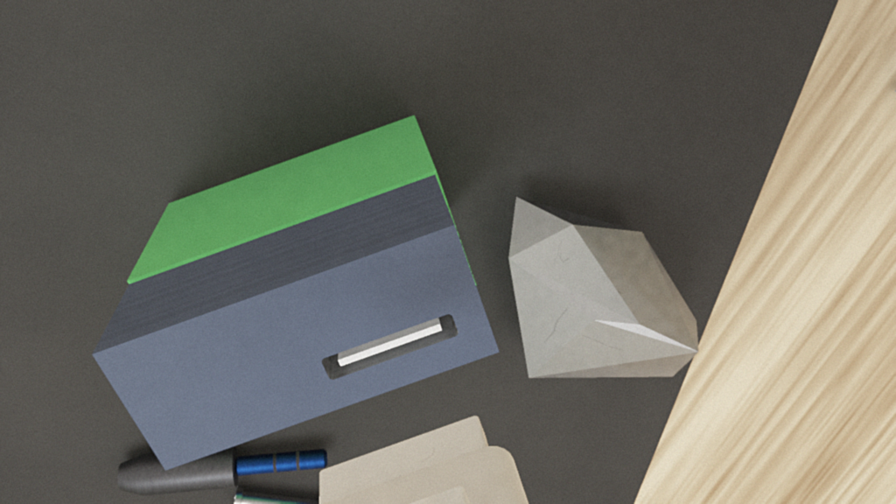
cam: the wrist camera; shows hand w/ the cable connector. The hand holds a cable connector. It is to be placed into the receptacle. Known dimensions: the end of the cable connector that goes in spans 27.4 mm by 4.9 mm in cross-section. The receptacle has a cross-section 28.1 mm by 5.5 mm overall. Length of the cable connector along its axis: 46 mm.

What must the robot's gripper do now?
It's lined up and straight, so guide it straight in.
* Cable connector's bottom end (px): (402, 453)
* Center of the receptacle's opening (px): (390, 347)
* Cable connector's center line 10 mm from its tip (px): (408, 494)
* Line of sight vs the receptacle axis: 31 deg
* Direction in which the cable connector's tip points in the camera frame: [-0.14, -0.40, 0.90]
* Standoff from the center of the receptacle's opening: 0.0335 m
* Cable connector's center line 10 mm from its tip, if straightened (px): (408, 494)
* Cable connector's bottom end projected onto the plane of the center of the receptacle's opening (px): (389, 348)
